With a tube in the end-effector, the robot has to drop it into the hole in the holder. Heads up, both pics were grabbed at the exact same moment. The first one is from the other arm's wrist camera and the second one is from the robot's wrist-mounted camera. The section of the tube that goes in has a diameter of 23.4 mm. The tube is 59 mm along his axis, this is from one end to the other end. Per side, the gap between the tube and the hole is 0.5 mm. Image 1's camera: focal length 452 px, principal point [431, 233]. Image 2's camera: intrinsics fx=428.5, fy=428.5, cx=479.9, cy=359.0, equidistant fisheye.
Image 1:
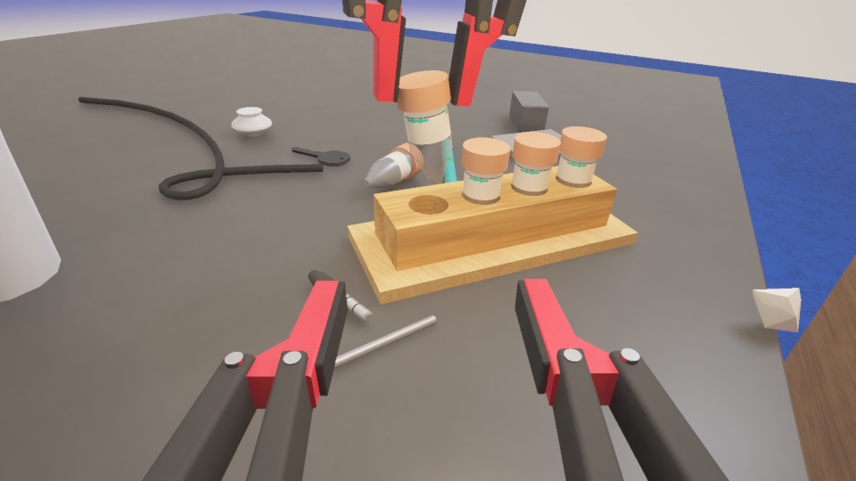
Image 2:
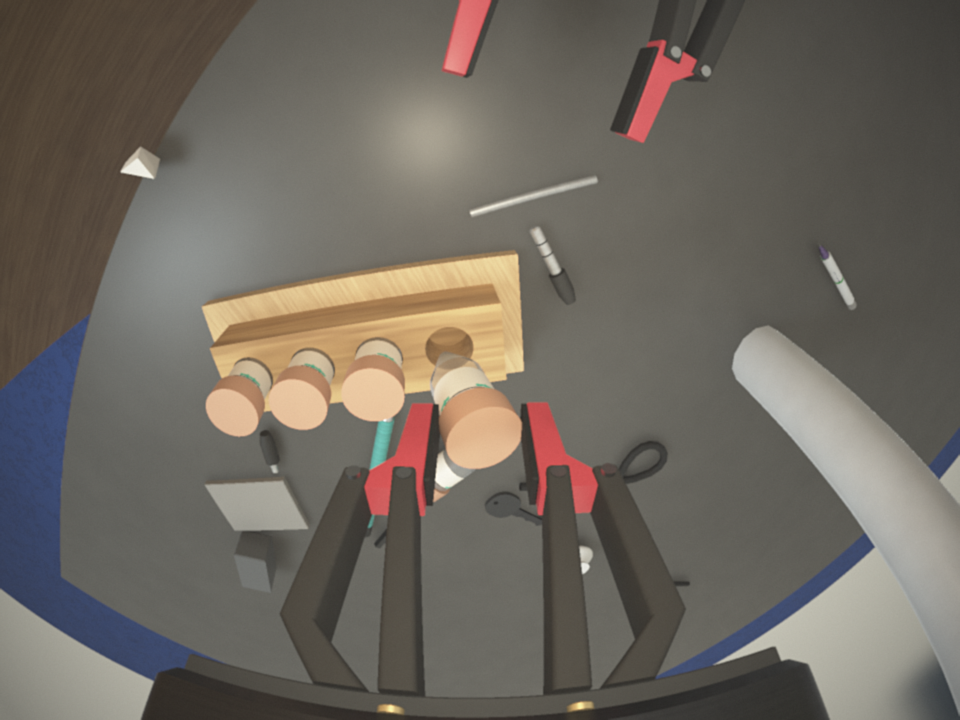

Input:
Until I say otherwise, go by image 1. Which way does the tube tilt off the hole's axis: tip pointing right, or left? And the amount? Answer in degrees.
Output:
10.6° right
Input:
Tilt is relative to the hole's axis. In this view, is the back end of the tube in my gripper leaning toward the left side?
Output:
Yes
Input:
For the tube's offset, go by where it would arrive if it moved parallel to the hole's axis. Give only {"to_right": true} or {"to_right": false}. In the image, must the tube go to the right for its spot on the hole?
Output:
{"to_right": false}
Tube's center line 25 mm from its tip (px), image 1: [430, 142]
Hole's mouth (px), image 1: [428, 204]
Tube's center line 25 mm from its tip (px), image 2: [459, 386]
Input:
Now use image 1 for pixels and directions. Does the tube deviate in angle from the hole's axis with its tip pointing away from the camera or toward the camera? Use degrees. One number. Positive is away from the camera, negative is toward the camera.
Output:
2.6
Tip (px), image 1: [436, 182]
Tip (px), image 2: [445, 357]
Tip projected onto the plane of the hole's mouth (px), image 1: [435, 207]
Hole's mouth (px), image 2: [449, 348]
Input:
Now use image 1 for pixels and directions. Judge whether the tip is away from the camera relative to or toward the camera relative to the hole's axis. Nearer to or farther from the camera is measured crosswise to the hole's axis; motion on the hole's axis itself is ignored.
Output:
Toward
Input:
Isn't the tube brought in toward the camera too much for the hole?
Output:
Yes
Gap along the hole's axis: 17 mm
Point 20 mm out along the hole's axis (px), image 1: [429, 174]
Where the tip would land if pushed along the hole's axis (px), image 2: [443, 340]
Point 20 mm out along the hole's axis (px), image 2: [451, 369]
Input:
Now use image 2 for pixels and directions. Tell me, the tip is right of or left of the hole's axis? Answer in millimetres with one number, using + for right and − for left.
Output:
-2
